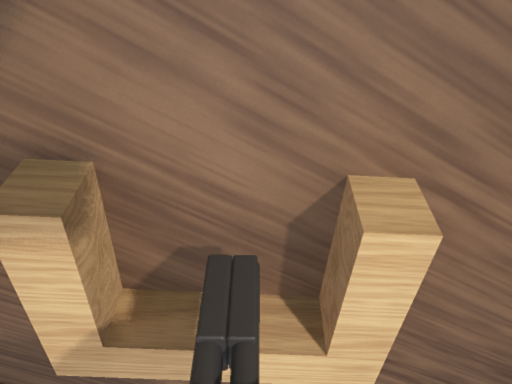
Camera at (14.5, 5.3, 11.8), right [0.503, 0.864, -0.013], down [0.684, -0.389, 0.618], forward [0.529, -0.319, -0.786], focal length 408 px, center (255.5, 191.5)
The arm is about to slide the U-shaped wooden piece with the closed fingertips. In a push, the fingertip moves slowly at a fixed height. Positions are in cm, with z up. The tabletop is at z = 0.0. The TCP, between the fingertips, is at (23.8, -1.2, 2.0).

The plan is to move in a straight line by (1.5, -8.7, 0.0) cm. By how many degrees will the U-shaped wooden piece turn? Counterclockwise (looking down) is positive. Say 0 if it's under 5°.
15
